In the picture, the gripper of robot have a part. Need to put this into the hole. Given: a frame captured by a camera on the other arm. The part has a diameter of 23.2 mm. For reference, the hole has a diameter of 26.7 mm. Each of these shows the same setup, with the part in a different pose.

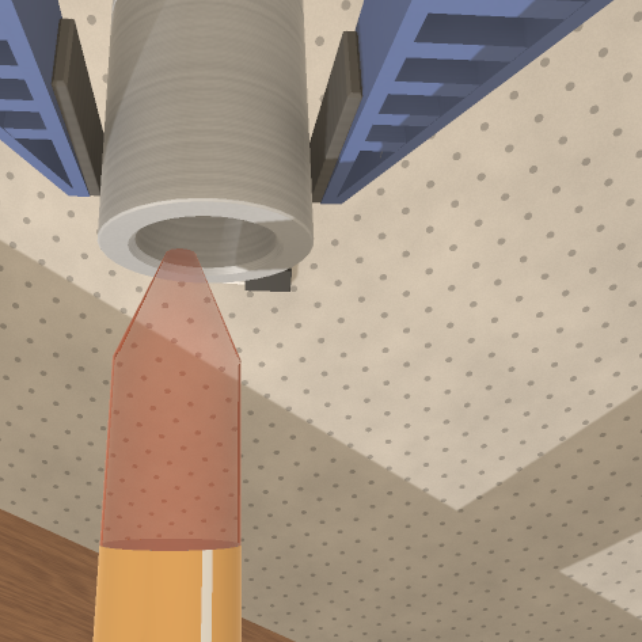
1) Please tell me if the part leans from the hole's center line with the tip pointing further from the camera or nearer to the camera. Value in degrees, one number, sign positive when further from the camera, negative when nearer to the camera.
1.5

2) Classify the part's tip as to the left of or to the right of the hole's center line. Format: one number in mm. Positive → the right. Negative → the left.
-4.8

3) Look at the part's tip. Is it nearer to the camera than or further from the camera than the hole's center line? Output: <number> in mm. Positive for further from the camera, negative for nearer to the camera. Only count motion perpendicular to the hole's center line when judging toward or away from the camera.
2.3
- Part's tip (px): (180, 254)

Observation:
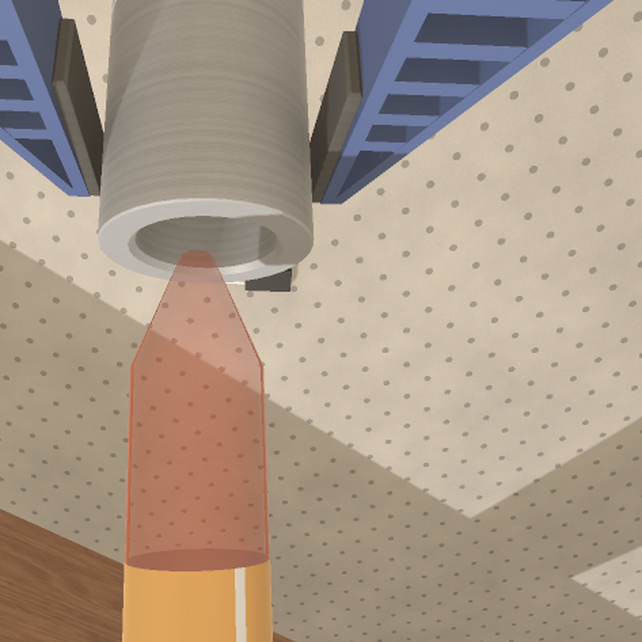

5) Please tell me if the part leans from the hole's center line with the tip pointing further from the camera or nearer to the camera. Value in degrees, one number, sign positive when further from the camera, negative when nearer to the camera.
-0.7

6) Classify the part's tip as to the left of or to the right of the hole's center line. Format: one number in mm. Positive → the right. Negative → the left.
-1.7

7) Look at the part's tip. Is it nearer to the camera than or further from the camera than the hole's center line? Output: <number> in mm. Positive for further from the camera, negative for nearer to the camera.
-2.2
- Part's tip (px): (196, 256)

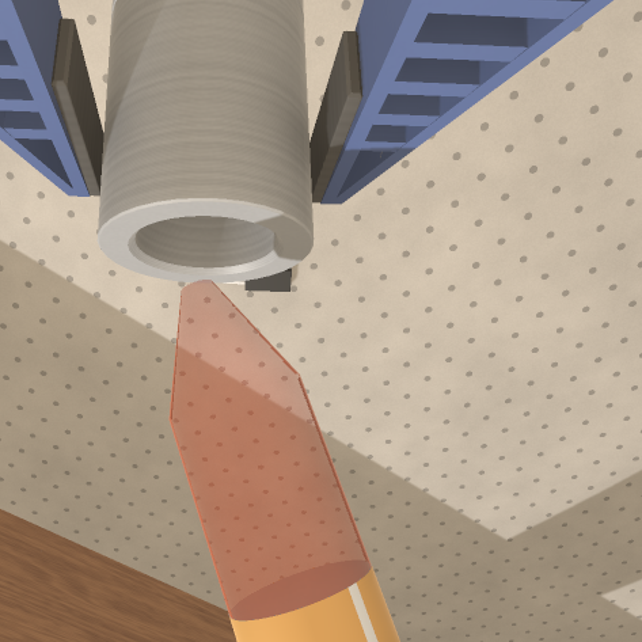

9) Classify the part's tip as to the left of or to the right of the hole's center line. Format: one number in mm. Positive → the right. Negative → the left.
-1.6

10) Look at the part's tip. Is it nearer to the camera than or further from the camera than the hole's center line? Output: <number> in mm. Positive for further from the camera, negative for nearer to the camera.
-4.4
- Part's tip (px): (196, 286)

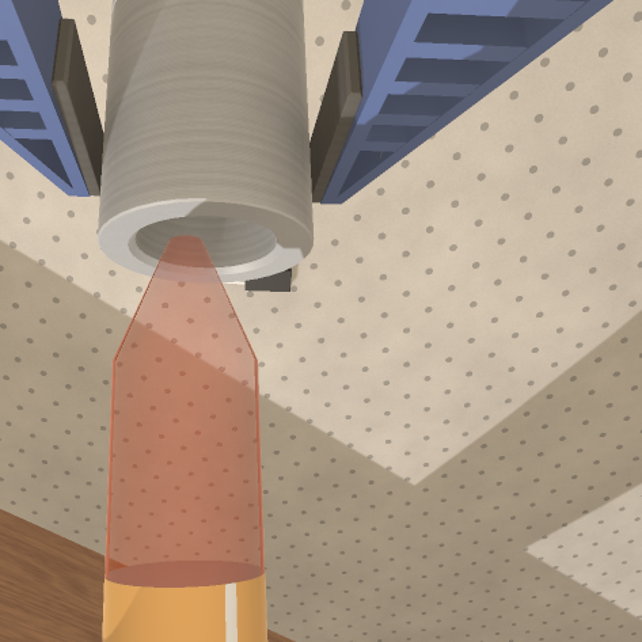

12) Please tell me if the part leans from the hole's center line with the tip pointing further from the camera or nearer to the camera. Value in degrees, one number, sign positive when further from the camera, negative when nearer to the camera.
-0.2

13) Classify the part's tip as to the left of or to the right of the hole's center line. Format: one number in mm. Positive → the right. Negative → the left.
-3.7

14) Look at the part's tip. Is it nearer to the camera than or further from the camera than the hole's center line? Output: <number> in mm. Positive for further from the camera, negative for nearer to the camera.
-10.3
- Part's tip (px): (185, 242)

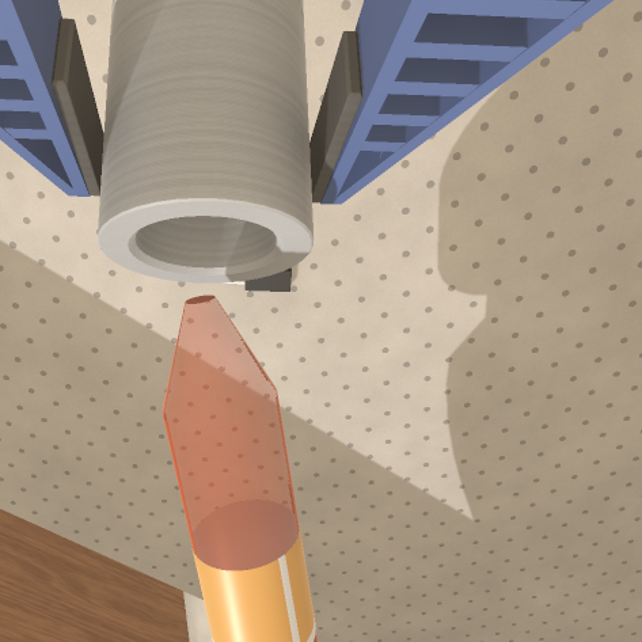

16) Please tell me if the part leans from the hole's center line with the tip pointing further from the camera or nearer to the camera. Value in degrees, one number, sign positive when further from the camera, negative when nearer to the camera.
-30.6

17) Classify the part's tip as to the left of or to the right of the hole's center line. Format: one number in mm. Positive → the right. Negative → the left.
-1.1

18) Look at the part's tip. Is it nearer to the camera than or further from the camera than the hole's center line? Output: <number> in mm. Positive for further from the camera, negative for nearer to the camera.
2.7
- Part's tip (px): (200, 299)
